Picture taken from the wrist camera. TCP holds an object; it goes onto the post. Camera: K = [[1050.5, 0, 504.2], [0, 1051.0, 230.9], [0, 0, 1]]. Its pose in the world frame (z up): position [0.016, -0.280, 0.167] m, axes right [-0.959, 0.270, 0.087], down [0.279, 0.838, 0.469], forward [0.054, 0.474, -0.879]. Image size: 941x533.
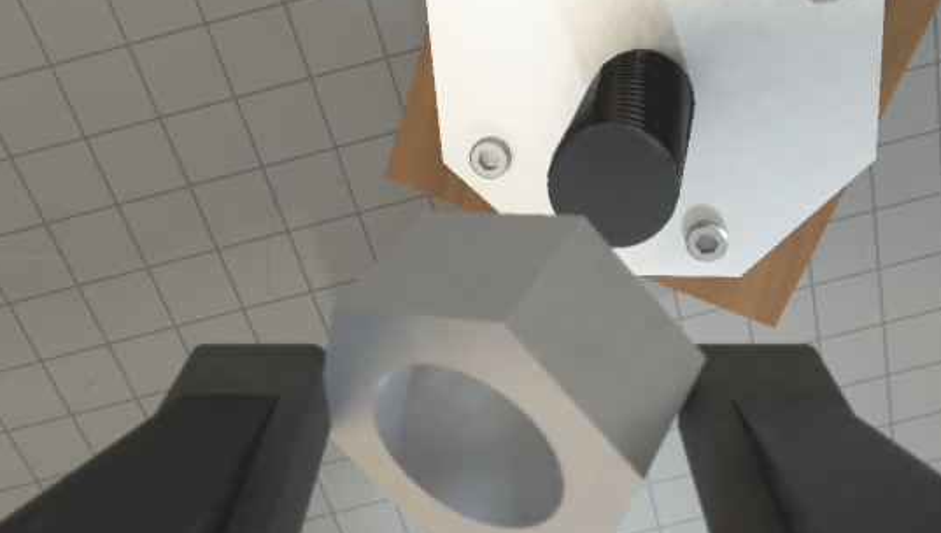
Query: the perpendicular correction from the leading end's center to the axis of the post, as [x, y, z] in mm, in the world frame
[-1.7, 0.0, 0.5]

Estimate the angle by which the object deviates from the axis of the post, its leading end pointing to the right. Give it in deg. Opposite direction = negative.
+11

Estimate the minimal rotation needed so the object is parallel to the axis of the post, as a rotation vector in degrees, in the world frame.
[8, -18, -6]

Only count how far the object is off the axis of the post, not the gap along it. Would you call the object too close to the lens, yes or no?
No

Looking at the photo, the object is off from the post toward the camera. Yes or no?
No

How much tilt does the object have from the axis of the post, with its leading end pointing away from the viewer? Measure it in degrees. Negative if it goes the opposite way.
-18

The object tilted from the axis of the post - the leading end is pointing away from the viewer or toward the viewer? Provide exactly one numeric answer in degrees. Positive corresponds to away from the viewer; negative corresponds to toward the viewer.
-18

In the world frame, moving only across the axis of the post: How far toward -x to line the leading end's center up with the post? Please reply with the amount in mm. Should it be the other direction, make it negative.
+1.7

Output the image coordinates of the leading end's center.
(541, 338)

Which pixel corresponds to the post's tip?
(611, 189)

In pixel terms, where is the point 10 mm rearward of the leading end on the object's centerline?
(486, 417)

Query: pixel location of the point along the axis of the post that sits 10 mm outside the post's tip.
(600, 220)

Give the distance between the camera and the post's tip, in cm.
12.2 cm

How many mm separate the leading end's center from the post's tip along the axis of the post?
36.5 mm

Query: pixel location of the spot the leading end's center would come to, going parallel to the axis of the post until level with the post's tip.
(596, 191)

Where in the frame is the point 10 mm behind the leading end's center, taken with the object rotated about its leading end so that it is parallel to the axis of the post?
(518, 399)

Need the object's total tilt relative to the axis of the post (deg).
21°
